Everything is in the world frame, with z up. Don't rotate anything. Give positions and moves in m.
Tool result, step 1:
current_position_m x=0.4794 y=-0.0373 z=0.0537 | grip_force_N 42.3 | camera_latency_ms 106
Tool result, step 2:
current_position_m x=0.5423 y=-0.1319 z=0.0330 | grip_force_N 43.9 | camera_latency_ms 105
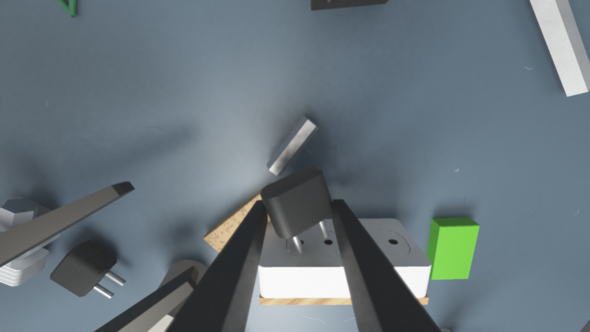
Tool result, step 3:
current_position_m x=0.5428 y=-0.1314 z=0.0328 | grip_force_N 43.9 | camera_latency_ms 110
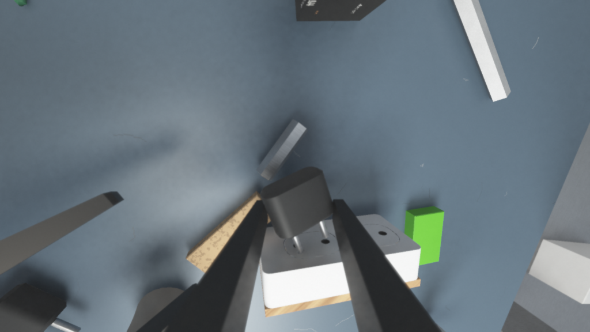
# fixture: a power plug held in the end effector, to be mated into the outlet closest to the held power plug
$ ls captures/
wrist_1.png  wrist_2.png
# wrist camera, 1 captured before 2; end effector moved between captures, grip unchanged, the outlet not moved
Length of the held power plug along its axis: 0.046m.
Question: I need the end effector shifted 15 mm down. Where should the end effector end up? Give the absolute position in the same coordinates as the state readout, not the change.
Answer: x=0.5428 y=-0.1314 z=0.0178
